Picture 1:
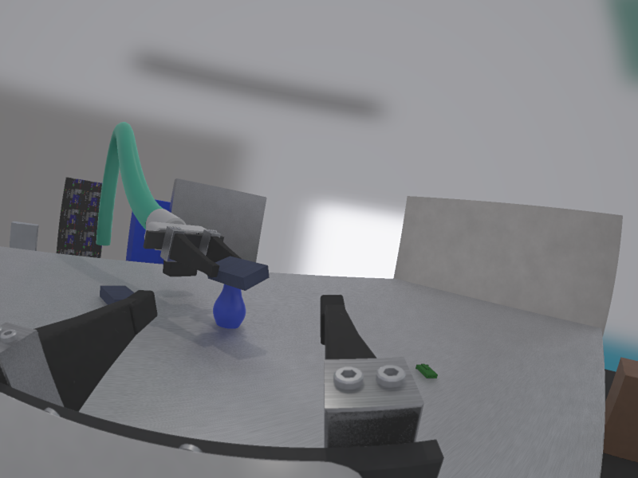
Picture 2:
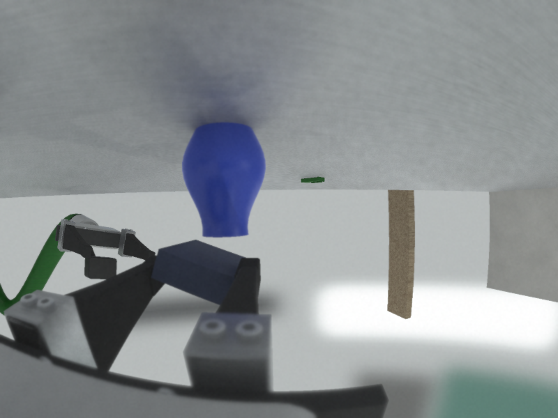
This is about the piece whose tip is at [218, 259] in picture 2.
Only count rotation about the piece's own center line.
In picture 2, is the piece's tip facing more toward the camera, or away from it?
away

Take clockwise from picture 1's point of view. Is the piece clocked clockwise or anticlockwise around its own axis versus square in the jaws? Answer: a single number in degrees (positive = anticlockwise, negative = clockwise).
+18.8

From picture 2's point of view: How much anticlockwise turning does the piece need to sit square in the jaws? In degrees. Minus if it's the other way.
+18.8

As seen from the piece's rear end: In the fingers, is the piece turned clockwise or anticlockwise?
clockwise

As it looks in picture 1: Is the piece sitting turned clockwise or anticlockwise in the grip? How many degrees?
18.8° anticlockwise
